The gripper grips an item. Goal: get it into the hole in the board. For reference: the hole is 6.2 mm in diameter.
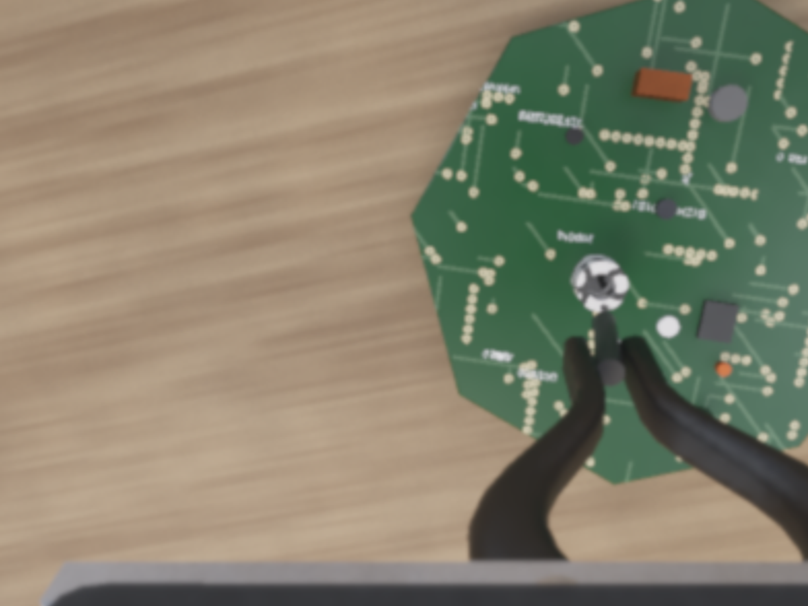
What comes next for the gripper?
Swing the item's rear end 5° right and 5° up in the image, pivoting on its leading end. Shift the item 1.8 mm right and 3.8 mm up in the image. Then slide it straight in.

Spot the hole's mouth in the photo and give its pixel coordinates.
[601, 286]

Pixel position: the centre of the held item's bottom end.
[603, 322]

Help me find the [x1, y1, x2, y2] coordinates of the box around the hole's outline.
[587, 272, 616, 300]

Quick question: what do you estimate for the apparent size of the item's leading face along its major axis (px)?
24

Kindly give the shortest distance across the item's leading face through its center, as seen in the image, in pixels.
23

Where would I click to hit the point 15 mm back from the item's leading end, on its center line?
[606, 347]

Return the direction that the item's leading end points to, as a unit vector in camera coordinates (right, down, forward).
[0.16, -0.32, 0.93]

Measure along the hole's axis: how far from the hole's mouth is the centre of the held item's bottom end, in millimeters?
Can't tell exactly from nearly end-on: probably 7 to 25 mm. A side view would help.

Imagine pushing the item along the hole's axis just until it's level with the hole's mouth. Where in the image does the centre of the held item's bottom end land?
[592, 303]

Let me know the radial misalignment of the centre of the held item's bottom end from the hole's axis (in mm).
4.2
